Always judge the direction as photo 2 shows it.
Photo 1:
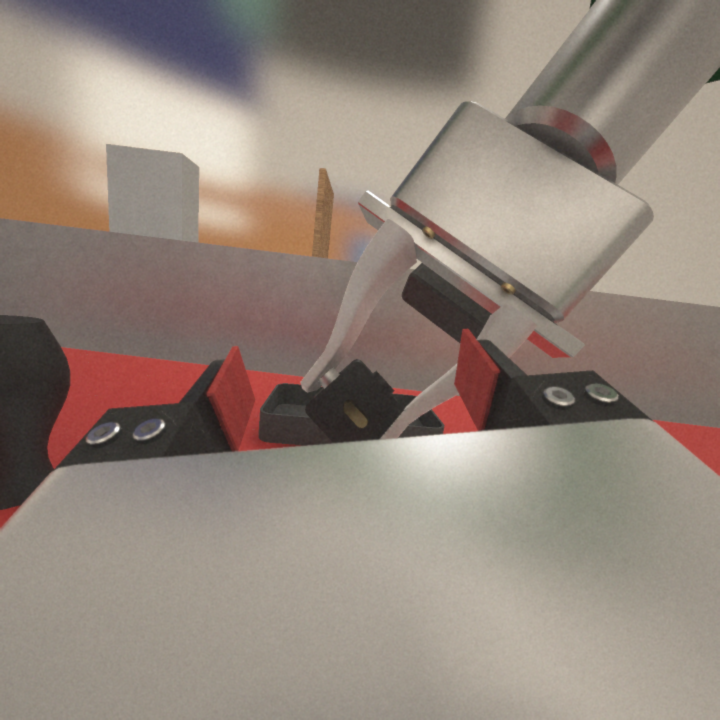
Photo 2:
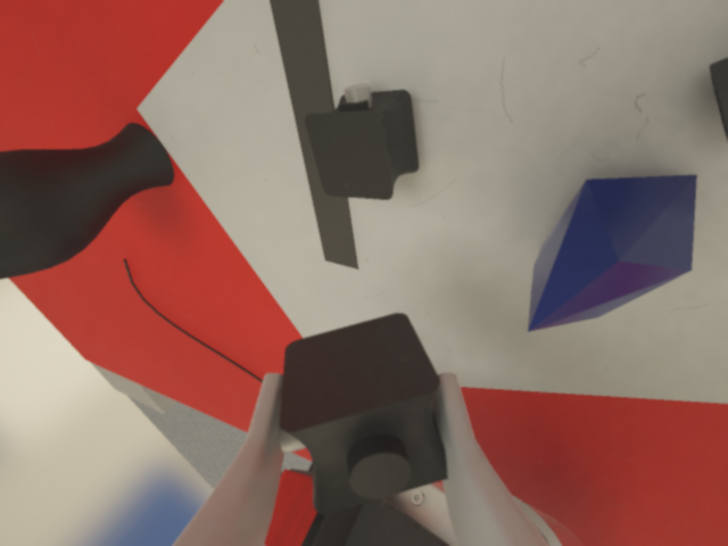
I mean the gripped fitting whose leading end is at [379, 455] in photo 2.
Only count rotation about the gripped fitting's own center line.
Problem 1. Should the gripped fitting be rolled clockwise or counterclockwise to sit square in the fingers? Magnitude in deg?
8° clockwise

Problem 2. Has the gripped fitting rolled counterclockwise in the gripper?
yes
